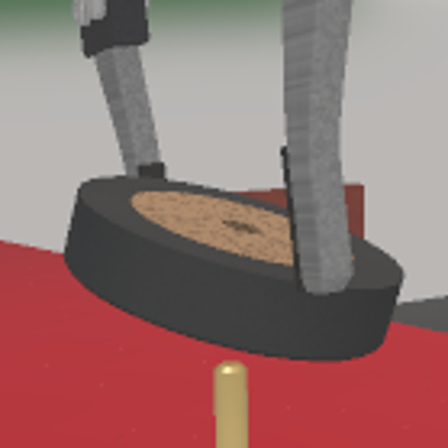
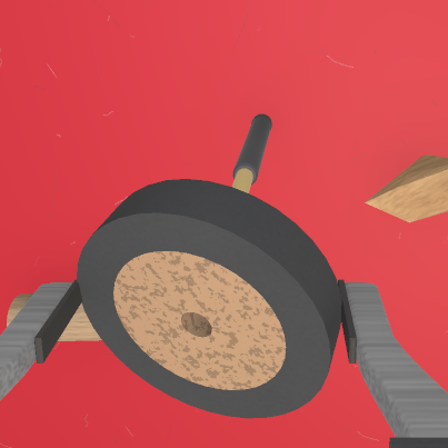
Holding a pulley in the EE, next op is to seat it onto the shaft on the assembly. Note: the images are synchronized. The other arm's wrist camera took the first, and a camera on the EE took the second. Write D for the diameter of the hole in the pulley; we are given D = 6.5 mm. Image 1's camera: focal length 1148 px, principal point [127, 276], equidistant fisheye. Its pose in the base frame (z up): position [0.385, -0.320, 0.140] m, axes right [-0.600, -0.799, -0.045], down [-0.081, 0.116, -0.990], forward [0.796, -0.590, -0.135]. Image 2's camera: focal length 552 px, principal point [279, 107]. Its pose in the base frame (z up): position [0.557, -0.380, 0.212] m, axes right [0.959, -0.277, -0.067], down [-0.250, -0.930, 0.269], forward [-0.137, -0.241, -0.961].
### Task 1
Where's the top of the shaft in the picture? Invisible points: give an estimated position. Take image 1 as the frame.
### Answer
[230, 364]

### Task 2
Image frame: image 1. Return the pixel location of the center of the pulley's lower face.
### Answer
[224, 295]

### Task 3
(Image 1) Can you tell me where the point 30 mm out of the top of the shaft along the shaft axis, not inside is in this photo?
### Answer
[223, 172]

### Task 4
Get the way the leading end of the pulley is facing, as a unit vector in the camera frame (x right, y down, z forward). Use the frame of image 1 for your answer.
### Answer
[-0.23, 0.93, 0.28]

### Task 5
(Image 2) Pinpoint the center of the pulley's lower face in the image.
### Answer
[219, 282]

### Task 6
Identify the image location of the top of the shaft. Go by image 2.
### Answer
[218, 254]

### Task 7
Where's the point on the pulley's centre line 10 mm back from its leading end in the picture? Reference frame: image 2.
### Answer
[199, 319]

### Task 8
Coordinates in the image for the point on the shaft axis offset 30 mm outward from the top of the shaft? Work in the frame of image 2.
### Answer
[189, 343]

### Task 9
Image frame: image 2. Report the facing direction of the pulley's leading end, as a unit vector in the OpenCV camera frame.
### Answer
[0.30, -0.45, 0.84]

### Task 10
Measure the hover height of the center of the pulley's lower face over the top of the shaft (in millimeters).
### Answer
11

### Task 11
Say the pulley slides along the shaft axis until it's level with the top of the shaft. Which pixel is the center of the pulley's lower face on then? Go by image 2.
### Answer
[227, 255]

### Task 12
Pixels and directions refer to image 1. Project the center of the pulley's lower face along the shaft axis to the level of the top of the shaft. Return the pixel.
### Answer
[226, 361]

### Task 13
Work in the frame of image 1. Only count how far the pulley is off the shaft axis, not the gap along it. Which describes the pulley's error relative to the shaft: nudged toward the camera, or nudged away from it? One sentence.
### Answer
It's nudged away from the camera.

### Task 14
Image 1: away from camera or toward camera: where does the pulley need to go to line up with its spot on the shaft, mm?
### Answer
toward camera, 2 mm

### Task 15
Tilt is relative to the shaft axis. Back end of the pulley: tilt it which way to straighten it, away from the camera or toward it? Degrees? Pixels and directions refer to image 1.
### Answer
Away from the camera, 7°

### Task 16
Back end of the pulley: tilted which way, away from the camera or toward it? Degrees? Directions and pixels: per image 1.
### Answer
Toward the camera, 7°

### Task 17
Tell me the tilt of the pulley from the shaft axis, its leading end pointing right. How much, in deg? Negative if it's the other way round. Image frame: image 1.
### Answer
-16

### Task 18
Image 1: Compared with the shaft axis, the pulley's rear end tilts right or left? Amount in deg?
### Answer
16° right
